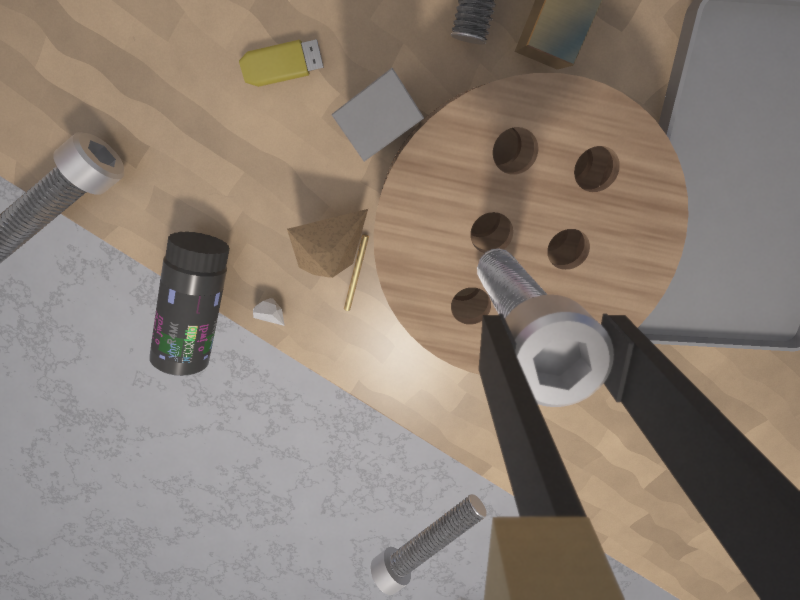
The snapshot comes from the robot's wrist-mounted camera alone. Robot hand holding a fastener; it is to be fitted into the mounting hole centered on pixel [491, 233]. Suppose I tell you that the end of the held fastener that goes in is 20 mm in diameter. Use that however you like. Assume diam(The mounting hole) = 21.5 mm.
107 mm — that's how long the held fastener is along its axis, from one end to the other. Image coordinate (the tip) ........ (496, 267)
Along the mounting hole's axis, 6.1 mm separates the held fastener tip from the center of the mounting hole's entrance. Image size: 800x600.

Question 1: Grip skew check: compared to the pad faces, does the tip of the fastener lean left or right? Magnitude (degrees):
1° right

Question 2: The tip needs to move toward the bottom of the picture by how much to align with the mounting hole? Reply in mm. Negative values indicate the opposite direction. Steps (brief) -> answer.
Tip at (496, 267), mounting hole at (491, 233)
Gap along the axis ≈ 6.1 mm
Pushed straight in, it lands at (494, 263)
Its miss has a component of 30.3 px toward the bottom of the picture
Scale that way ≈ 1.91 px/mm
Offset = 30.3 / 1.91 = 15.9 mm
Final answer: -15.9

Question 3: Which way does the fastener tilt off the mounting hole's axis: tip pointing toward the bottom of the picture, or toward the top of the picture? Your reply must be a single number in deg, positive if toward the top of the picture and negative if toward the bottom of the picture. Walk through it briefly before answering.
Tip at (496, 267)
50 mm back along its center line: (518, 300)
If it were straight, that would be at (518, 305)
The difference has a component of 5.4 px toward the top of the picture
At about 2.31 px/mm, that's 5.4 / 2.31 = 2.3 mm
Its back end leans asin(2.3 / 50) = 3° that way, so its tip points toward the bottom of the picture
Final answer: -3
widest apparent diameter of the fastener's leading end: 37 px
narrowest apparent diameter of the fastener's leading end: 34 px
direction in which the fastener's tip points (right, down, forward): [0.01, -0.33, 0.94]
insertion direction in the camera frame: [0.00, -0.37, 0.93]
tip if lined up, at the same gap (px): (494, 236)
